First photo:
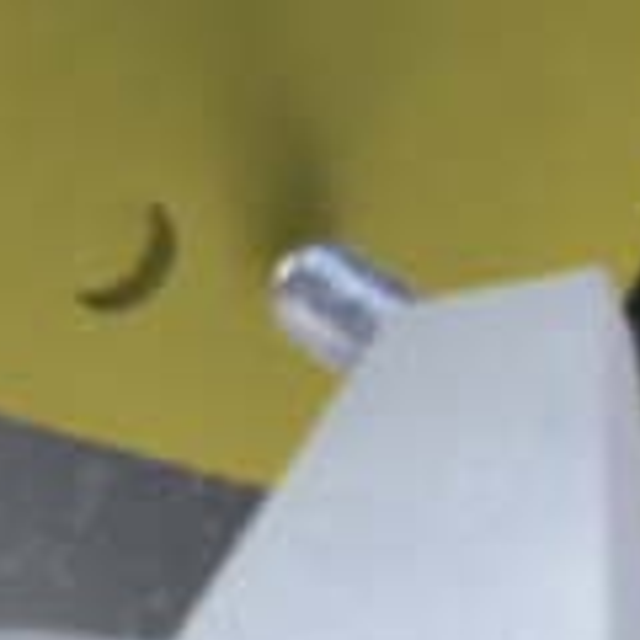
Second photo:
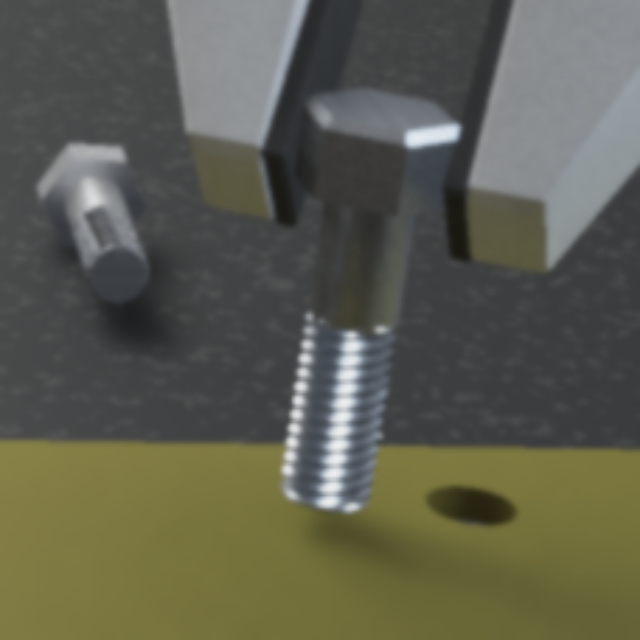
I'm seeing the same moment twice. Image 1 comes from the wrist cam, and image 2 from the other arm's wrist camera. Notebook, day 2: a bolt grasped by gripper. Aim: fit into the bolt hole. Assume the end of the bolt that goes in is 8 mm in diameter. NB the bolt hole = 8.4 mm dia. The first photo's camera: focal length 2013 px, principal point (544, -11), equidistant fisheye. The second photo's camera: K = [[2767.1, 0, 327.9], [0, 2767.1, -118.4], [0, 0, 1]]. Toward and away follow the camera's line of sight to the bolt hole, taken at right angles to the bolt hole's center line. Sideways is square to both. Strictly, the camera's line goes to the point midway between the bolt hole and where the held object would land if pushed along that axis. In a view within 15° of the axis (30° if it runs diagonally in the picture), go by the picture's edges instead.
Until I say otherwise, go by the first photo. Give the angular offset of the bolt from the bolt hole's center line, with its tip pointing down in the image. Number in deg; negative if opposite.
1
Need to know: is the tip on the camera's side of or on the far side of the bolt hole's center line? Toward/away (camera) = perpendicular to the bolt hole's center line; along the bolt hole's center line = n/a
Far side
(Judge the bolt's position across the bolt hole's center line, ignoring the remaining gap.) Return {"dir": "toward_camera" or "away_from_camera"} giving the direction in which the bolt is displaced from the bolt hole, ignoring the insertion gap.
{"dir": "away_from_camera"}
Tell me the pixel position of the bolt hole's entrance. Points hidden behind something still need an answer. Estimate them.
(123, 256)
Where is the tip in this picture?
(312, 287)
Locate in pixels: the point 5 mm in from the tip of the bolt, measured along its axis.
(353, 315)
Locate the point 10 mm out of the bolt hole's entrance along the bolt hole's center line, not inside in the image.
(200, 319)
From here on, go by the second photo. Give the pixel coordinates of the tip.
(325, 494)
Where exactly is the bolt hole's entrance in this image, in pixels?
(471, 505)
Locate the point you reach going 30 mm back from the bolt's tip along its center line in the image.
(376, 165)
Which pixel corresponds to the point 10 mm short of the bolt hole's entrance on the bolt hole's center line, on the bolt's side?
(487, 400)
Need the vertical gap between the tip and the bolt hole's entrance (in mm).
2.3 mm
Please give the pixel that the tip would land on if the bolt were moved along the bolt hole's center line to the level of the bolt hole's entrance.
(321, 519)
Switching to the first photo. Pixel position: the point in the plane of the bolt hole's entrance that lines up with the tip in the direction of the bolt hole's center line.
(294, 274)
